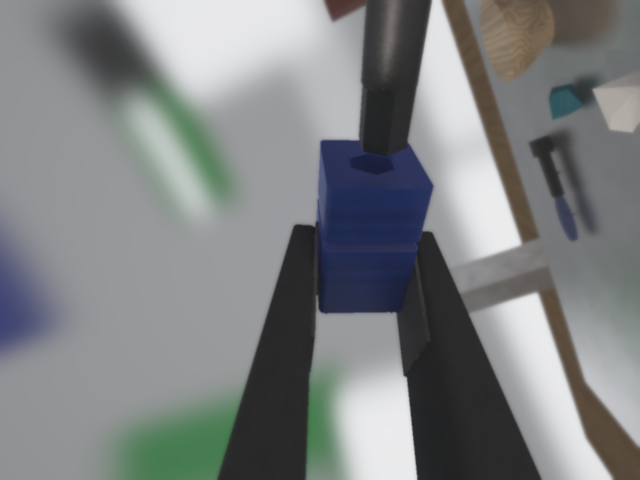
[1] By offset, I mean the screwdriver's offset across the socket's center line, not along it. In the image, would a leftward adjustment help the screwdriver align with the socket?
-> Yes

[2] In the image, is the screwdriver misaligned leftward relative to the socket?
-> No

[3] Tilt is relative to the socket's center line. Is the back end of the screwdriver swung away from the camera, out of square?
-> No

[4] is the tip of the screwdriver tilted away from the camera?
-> yes

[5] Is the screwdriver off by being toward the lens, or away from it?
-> Toward the lens, 3.0 mm.

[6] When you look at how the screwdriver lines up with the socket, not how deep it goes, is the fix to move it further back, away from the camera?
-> Yes

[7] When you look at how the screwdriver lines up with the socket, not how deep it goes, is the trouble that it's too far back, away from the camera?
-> No

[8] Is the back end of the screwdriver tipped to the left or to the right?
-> left
